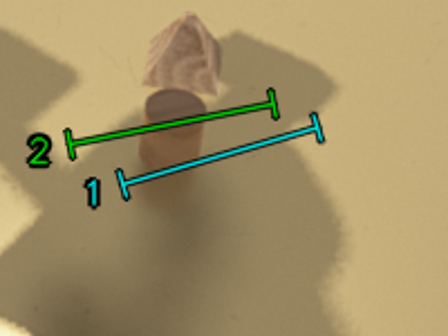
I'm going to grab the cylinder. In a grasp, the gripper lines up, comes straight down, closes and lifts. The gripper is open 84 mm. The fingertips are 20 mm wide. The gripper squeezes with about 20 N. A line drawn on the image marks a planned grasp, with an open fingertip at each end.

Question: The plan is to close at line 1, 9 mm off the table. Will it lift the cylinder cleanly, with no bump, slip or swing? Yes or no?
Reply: No
